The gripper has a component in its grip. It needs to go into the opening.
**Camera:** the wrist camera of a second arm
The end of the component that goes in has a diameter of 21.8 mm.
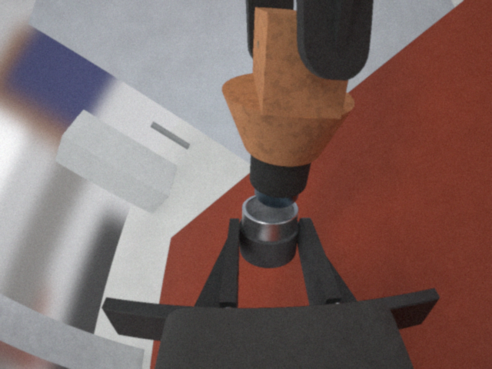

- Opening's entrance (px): (270, 206)
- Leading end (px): (276, 193)
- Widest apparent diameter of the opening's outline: 48 px
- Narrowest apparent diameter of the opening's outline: 26 px
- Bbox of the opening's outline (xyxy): [246, 195, 294, 220]
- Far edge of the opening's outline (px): (271, 195)
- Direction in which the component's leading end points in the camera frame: [-0.03, 0.77, 0.63]
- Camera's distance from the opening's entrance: 13.1 cm
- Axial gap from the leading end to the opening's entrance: 4.8 mm
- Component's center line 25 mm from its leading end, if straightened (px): (279, 145)
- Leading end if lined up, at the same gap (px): (271, 198)
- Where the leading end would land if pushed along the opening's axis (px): (275, 202)
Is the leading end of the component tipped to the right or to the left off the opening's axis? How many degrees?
3° left
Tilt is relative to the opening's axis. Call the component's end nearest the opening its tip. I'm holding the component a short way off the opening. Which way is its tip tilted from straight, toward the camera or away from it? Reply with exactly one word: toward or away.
away
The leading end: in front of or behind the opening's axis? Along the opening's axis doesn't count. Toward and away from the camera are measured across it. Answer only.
Behind
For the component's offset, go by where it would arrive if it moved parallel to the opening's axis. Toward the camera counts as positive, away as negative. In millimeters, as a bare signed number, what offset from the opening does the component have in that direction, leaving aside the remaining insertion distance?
-4.9
